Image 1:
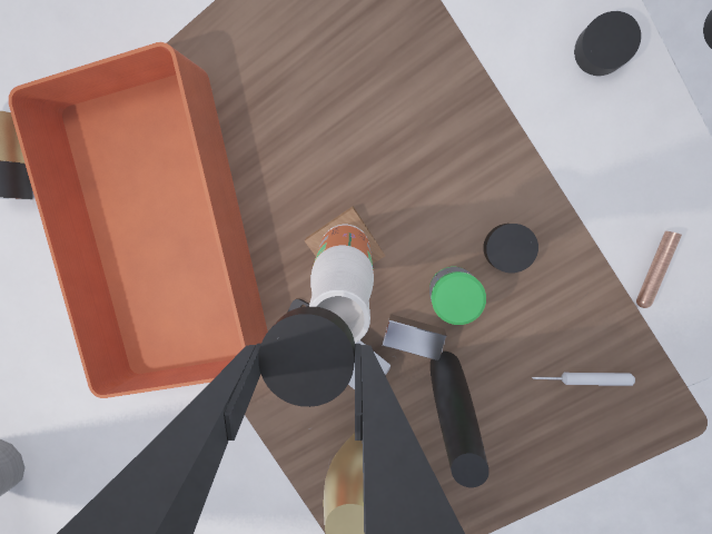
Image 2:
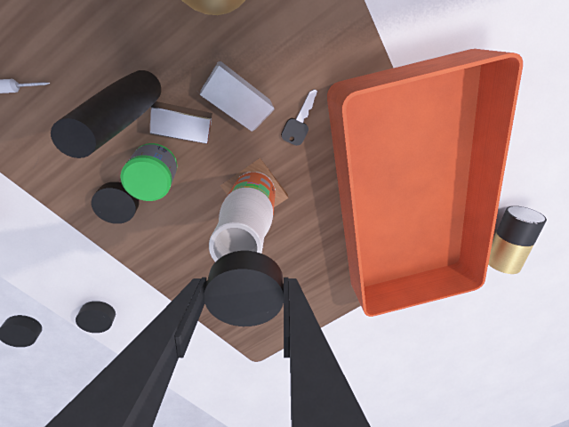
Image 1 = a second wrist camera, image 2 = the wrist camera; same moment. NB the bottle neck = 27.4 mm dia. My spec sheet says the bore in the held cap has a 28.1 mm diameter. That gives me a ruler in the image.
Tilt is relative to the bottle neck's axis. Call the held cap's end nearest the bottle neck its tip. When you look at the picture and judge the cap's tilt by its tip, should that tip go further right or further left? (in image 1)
The tip should go further left.
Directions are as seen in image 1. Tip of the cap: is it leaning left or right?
Right.
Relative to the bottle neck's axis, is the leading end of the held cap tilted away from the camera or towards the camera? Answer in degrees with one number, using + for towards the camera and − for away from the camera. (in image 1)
-11
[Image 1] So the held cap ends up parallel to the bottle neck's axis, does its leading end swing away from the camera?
No
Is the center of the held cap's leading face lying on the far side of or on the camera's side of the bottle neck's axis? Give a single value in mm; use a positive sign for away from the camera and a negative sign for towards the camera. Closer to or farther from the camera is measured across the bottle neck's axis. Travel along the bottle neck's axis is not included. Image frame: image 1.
-0.8
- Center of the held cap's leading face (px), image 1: (311, 349)
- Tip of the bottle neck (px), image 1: (338, 320)
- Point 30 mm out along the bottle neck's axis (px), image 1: (334, 358)
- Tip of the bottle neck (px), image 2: (235, 248)
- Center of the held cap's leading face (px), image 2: (246, 279)
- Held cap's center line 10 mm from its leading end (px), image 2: (244, 296)
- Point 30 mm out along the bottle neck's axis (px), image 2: (225, 278)
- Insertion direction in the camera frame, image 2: [0.00, -0.32, 0.95]
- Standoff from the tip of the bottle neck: 27.4 mm
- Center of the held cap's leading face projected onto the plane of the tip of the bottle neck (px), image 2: (252, 251)
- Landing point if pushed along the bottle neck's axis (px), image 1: (318, 315)
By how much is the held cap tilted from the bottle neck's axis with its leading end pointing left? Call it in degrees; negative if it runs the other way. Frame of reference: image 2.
5
